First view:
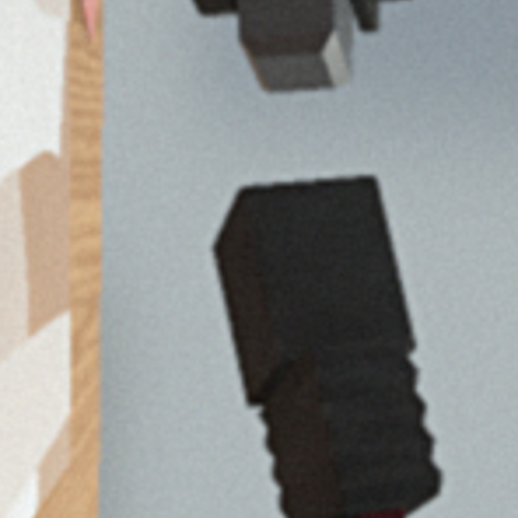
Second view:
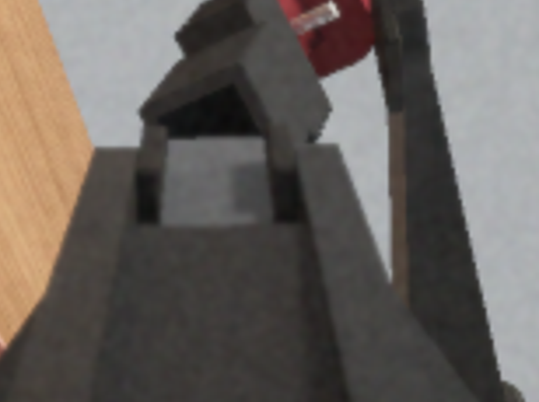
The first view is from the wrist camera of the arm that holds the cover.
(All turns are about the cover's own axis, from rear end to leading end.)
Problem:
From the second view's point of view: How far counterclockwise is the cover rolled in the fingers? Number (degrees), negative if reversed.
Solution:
21

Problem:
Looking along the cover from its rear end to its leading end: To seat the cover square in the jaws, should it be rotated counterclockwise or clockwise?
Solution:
Counterclockwise

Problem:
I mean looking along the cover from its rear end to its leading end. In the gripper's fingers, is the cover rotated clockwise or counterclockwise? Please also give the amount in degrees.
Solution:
Clockwise, 21°

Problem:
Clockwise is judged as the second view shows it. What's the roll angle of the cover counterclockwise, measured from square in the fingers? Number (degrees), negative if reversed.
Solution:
21
